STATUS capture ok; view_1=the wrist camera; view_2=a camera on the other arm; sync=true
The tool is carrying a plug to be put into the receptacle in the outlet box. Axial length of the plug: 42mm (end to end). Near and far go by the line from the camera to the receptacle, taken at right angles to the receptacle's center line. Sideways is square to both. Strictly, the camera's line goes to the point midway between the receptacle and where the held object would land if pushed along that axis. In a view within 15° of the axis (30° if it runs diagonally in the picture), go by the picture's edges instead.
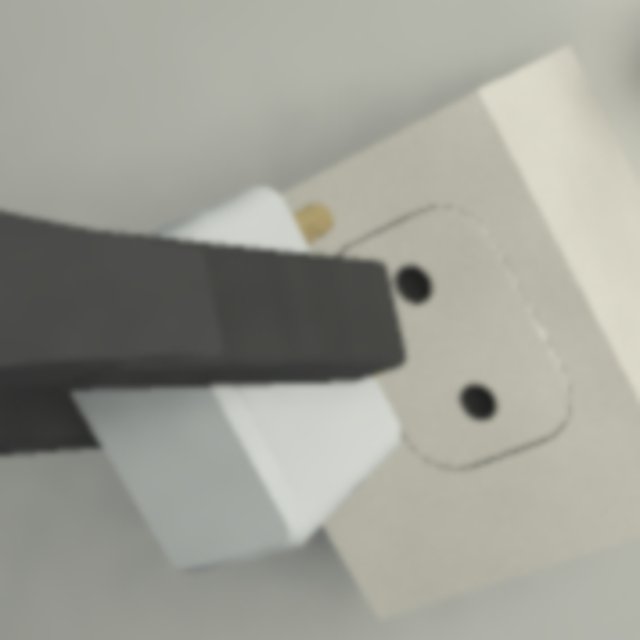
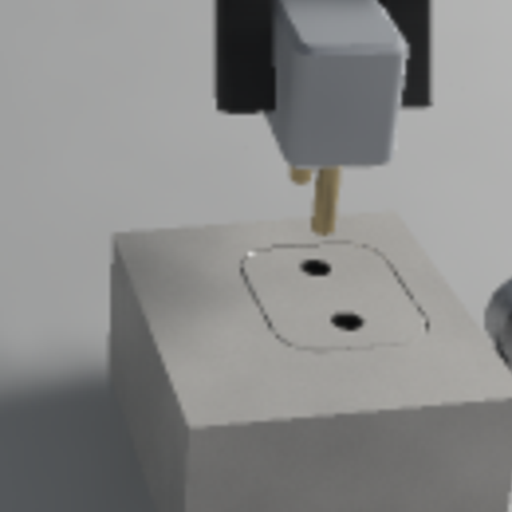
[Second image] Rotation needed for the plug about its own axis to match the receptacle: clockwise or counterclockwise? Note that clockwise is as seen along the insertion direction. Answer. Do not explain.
Counterclockwise

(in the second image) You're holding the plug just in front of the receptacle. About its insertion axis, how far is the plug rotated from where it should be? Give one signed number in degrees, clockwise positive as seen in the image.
+4.3°

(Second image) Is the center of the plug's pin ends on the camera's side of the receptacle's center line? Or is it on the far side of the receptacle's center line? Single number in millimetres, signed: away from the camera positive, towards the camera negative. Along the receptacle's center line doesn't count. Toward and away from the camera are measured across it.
13.1

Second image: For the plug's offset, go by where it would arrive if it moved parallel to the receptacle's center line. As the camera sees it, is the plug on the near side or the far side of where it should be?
the far side

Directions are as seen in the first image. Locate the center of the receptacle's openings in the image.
[446, 344]

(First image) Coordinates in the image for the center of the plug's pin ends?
[353, 283]

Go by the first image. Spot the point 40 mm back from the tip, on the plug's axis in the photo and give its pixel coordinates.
[169, 419]

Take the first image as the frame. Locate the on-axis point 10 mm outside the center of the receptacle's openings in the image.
[414, 371]

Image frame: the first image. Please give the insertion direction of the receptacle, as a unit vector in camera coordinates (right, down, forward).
[0.31, -0.38, 0.87]

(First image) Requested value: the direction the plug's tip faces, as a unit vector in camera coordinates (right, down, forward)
[0.30, -0.40, 0.86]

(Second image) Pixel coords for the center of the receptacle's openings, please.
[331, 293]

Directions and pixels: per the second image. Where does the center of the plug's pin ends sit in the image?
[311, 204]

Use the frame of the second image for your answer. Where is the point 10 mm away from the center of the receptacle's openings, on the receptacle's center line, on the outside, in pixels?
[336, 248]

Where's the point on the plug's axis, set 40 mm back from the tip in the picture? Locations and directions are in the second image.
[331, 14]

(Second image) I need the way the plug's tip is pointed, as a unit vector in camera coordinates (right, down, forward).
[0.01, 0.86, 0.51]

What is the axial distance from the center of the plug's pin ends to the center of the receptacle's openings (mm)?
11.4 mm

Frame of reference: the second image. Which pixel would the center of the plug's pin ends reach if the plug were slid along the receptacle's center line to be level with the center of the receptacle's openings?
[306, 255]

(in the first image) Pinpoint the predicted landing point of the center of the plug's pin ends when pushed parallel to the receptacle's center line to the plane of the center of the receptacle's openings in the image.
[394, 256]
